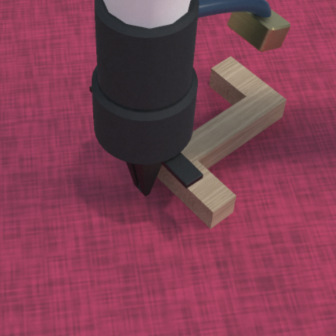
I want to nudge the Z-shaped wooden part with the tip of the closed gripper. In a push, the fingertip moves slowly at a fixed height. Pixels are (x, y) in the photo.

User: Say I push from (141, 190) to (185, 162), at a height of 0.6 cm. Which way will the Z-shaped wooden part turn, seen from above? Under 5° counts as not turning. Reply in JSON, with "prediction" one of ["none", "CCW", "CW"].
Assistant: {"prediction": "none"}
